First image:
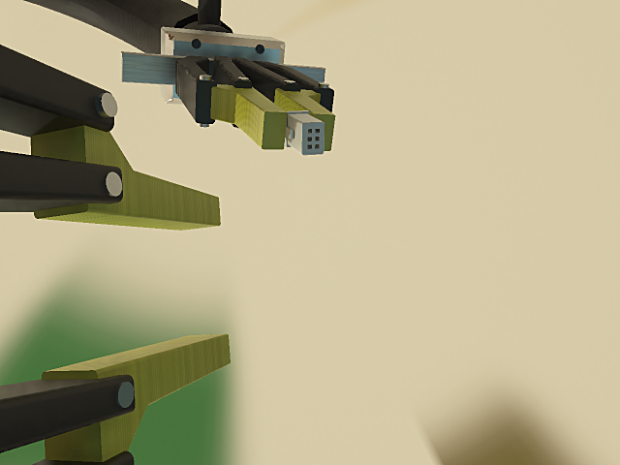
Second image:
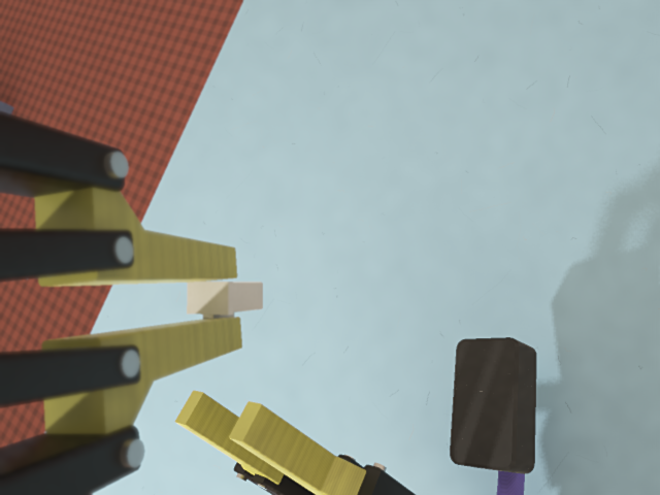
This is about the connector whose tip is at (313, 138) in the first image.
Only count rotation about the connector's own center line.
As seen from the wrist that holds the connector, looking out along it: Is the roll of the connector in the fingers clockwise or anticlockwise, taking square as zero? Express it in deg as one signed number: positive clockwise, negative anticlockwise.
5
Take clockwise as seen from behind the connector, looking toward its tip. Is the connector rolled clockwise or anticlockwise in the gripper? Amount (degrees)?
clockwise, 5 degrees
